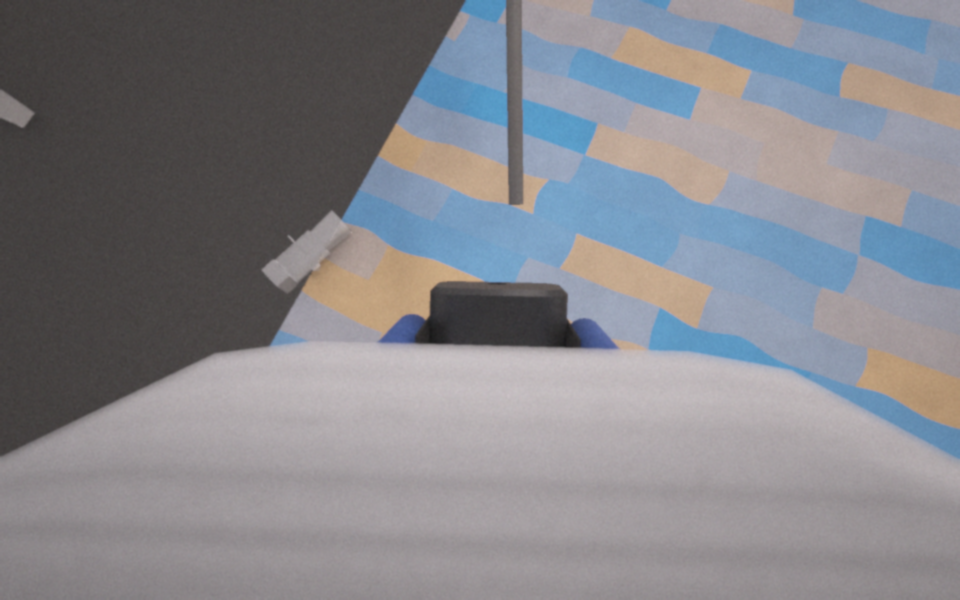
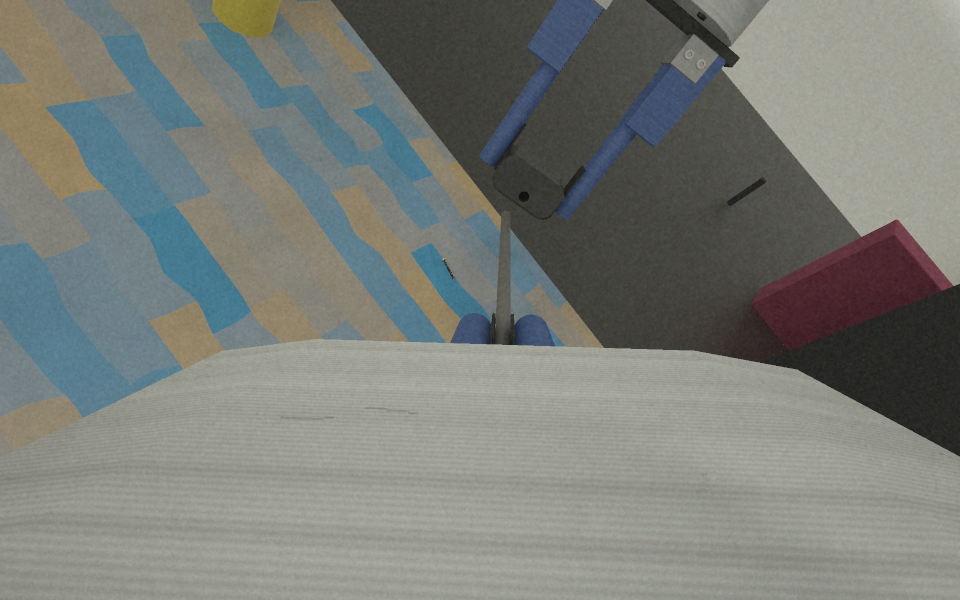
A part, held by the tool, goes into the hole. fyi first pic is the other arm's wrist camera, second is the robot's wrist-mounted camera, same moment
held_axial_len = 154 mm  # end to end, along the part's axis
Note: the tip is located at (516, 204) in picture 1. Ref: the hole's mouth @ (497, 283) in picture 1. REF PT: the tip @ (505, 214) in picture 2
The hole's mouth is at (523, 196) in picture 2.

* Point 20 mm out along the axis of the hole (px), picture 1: (498, 219)
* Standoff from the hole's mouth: 25.1 mm
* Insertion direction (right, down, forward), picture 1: [-0.02, 0.99, 0.14]
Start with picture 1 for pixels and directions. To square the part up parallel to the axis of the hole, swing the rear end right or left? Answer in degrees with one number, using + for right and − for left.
2.3
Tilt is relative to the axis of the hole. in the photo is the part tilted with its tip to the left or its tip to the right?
right
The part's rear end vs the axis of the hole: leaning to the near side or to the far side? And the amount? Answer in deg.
Near side, 1.2°
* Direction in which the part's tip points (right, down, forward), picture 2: [0.05, -0.45, 0.89]
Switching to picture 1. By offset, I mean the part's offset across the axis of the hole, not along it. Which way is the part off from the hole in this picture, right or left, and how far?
Right, 5.4 mm
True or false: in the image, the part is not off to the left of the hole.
True
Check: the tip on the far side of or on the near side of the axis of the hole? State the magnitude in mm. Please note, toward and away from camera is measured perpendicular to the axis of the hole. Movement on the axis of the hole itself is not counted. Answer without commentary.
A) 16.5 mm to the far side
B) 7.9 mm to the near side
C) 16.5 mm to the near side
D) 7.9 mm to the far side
D
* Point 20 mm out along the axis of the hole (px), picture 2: (523, 206)
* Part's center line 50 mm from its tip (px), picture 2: (504, 249)
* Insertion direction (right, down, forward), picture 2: [0.10, -0.45, 0.89]
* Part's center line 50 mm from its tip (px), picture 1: (514, 40)
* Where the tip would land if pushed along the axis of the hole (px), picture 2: (508, 201)
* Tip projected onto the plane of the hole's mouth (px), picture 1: (513, 281)
